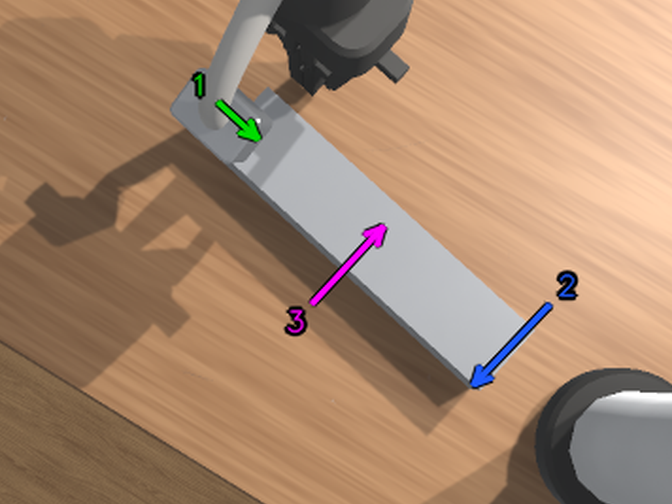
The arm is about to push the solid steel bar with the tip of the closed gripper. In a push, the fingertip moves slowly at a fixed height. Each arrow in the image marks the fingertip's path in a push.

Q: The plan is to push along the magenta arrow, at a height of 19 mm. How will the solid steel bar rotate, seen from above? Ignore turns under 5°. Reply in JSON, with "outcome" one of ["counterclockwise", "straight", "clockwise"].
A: {"outcome": "straight"}
